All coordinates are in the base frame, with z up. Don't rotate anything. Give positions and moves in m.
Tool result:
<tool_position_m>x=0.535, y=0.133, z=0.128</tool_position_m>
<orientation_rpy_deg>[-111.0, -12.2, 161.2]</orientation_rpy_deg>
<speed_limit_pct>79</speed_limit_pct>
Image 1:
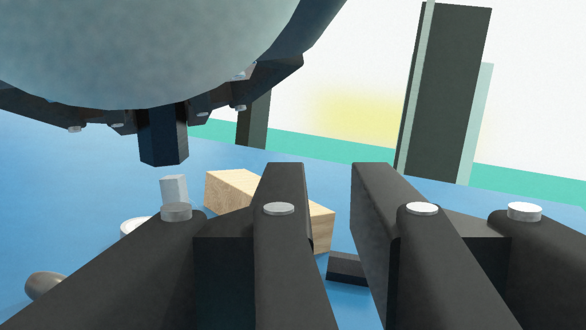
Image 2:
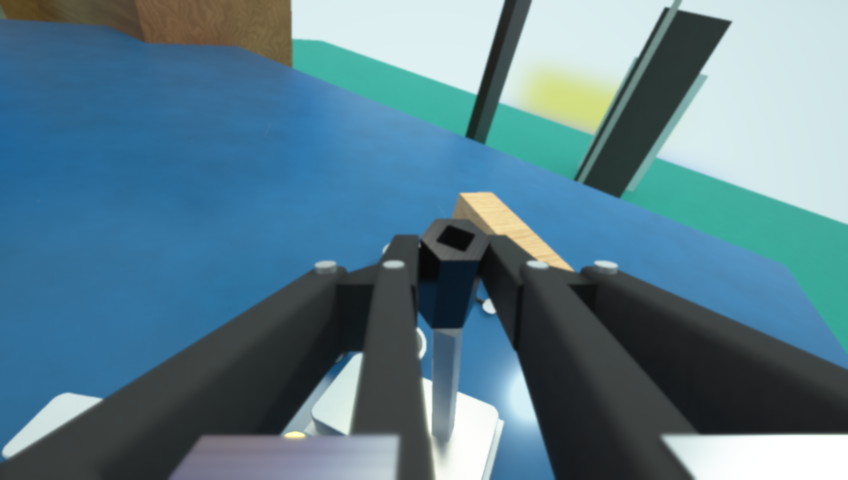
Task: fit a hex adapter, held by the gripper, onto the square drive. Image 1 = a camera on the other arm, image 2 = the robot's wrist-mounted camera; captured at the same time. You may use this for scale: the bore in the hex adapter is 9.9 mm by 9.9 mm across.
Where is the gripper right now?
x=0.535, y=0.133, z=0.128
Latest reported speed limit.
79%
